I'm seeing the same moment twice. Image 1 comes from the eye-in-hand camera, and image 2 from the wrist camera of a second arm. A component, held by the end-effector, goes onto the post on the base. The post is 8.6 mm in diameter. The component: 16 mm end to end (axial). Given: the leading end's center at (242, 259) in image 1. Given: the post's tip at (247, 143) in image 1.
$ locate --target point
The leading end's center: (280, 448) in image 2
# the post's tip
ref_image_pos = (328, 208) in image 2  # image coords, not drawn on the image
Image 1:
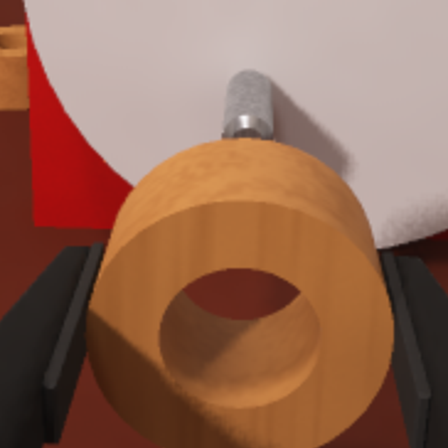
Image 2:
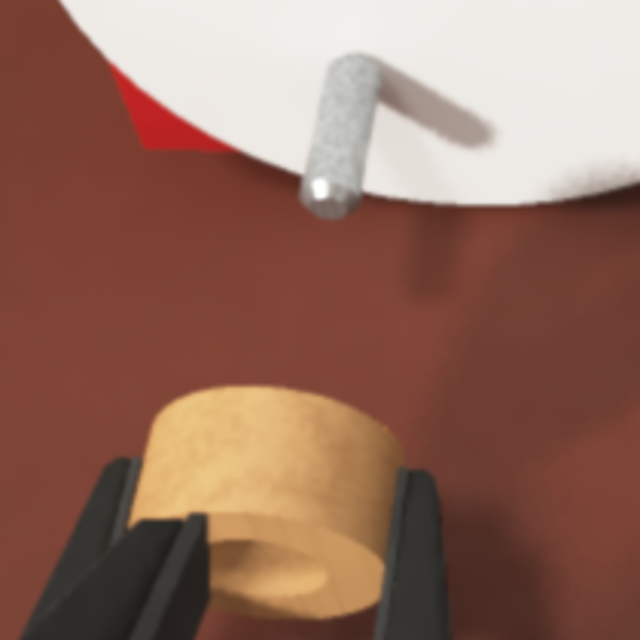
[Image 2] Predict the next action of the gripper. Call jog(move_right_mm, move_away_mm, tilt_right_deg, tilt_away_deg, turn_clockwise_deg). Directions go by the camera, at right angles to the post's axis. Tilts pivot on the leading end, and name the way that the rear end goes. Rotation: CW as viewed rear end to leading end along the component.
jog(0.3, 0.9, 0, 0, 0)
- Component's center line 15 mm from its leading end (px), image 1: (240, 332)
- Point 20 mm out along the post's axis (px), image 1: (245, 198)
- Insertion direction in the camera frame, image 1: [-0.01, -0.30, 0.95]
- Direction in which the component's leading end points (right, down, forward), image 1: [-0.02, -0.30, 0.95]
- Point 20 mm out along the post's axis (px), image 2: (305, 328)
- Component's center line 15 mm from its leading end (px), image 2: (259, 558)
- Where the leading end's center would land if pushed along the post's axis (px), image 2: (326, 204)
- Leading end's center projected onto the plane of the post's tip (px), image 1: (247, 137)

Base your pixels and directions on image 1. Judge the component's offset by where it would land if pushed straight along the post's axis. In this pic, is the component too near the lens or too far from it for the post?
Too near

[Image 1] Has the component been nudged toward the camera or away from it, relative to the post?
Toward it
